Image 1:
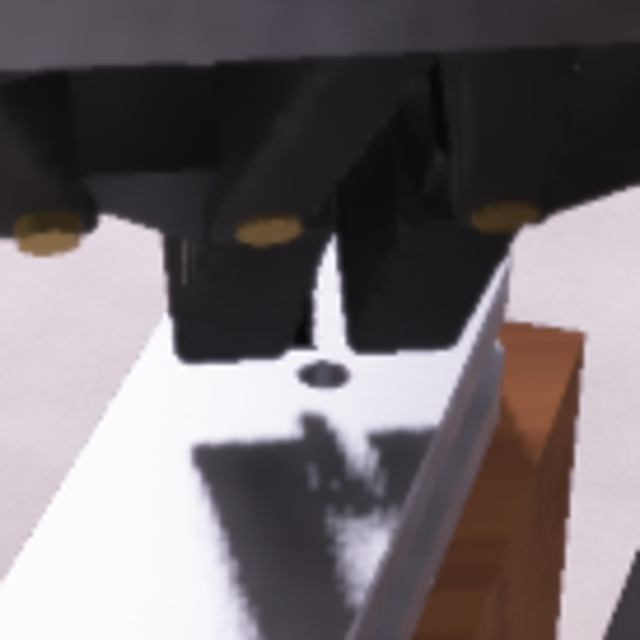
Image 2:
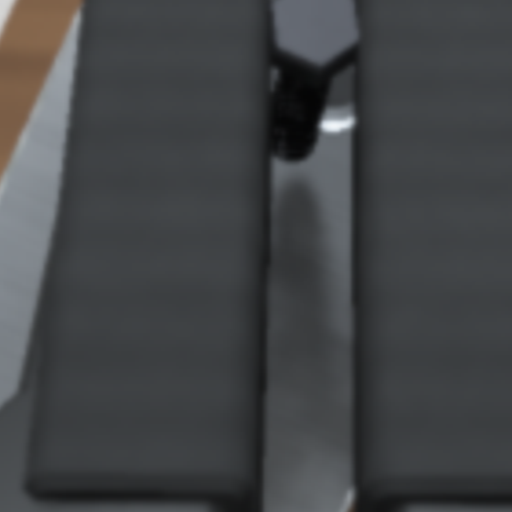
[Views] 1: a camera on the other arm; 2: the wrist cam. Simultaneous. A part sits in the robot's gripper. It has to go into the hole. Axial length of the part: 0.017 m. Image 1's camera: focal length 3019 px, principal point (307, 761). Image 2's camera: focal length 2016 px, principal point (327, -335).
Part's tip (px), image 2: (291, 139)
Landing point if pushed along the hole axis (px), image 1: (299, 390)
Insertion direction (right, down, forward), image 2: [-0.01, 0.01, 1.00]
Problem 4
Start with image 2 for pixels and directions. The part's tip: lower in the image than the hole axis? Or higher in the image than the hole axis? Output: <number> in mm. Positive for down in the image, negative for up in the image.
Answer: 2.1
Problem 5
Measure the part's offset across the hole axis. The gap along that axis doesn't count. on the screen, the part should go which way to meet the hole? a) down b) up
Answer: b
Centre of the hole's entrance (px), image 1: (324, 374)
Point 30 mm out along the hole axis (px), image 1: (336, 28)
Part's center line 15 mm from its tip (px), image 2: (311, 38)
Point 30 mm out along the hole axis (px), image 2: (337, 223)
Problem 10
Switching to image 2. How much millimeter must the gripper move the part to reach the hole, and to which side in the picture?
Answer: 2.4 mm to the right
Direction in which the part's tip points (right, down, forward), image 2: [-0.08, 0.54, 0.84]
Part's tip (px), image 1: (301, 350)
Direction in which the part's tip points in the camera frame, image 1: [-0.01, 1.00, 0.09]
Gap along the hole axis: 3.6 mm
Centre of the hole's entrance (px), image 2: (332, 89)
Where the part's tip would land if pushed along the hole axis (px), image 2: (292, 125)
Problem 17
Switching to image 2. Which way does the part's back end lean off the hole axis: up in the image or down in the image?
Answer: Up
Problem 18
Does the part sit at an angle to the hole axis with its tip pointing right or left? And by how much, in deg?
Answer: Left, 5 degrees
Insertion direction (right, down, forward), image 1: [-0.03, 0.79, 0.61]
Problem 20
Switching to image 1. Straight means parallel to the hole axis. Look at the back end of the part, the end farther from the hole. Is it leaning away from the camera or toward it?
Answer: Away
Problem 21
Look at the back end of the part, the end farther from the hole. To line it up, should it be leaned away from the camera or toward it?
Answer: Toward it
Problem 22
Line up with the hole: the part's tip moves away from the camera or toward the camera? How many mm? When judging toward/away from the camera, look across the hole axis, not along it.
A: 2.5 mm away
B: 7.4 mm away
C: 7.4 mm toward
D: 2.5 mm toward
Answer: A
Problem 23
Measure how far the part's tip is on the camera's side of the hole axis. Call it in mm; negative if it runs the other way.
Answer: 2.5
